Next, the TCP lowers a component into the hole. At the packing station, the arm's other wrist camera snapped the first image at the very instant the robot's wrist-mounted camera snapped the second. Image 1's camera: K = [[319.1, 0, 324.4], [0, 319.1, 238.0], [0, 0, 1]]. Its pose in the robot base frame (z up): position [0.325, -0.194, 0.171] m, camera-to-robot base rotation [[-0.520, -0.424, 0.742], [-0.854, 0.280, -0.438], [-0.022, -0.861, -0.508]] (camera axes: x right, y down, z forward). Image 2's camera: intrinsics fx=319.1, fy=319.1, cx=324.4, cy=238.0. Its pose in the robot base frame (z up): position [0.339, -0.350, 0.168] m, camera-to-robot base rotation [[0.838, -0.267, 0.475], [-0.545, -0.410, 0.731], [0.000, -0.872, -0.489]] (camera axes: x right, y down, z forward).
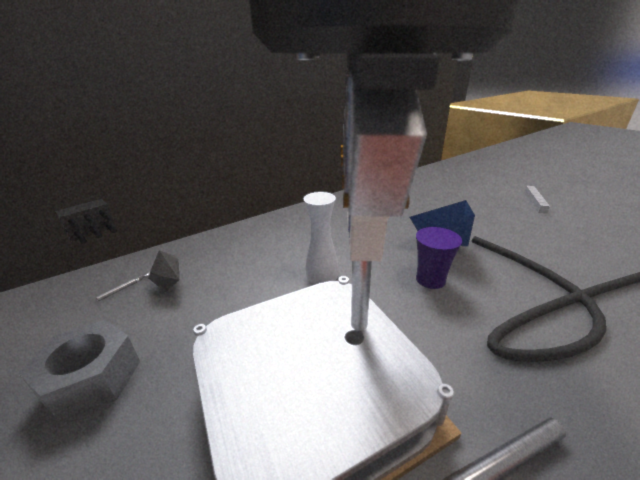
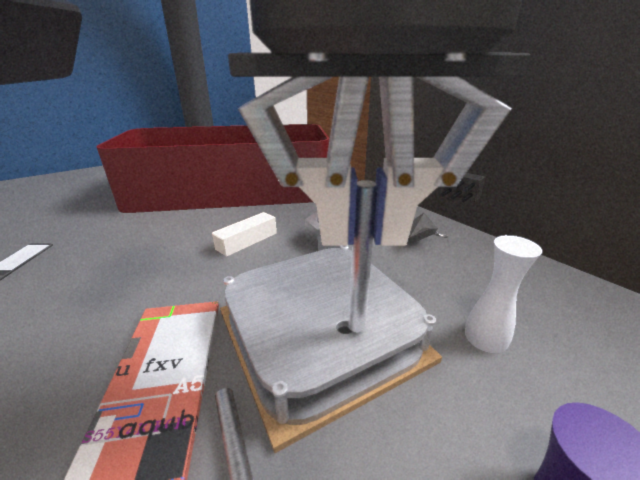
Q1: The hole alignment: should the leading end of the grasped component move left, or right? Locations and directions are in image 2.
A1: left
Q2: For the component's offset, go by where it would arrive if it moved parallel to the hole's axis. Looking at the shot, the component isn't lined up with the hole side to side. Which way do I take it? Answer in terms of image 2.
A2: Left
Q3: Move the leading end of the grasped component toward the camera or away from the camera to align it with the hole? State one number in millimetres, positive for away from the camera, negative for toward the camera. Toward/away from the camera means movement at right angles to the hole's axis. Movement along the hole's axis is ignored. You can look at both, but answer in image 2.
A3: 1.9
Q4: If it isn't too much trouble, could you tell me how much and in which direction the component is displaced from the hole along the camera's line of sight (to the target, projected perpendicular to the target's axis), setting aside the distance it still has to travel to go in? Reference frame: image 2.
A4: 1.9 mm toward the camera
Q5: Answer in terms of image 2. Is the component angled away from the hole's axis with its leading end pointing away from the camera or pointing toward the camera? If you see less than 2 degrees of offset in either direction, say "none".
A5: none
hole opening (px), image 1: (354, 337)
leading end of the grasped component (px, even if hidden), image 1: (359, 325)
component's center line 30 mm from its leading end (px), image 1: (361, 274)
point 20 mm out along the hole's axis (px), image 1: (355, 305)
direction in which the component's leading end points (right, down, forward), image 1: [0.02, 0.86, 0.51]
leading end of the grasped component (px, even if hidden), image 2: (356, 326)
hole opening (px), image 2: (345, 326)
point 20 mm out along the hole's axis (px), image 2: (346, 294)
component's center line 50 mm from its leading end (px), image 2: (363, 234)
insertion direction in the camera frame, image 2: [0.00, 0.87, 0.49]
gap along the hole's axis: 2.7 mm
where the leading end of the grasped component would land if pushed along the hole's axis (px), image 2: (356, 330)
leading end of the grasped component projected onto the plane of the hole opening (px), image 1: (358, 329)
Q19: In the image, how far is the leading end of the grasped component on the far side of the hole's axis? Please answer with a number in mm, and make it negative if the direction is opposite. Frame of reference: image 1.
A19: 5.5
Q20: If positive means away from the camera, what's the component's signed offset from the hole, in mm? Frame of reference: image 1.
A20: +5.5 mm
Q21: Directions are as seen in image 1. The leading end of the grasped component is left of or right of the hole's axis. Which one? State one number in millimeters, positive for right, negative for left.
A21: 2.1
